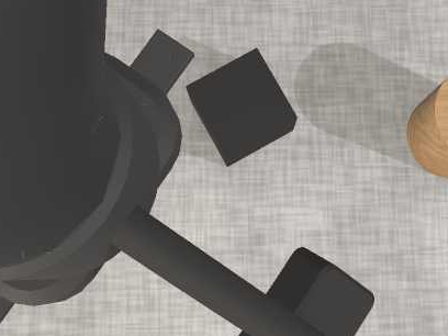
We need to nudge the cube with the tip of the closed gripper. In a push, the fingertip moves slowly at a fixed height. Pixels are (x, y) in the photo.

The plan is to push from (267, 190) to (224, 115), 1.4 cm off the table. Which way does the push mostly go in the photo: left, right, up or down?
up

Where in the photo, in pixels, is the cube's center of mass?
(241, 109)

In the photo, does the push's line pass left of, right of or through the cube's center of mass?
Left of it

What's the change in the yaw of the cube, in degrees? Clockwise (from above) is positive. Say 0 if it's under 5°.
40
